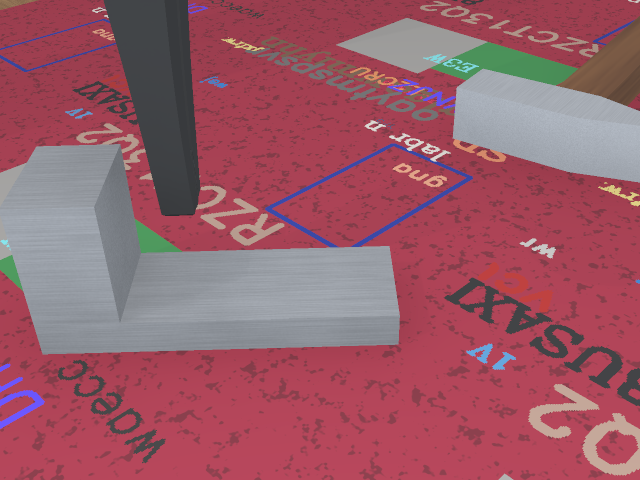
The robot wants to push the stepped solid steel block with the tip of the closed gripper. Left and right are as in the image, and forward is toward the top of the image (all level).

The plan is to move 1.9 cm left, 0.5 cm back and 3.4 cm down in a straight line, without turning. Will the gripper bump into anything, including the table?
Yes.
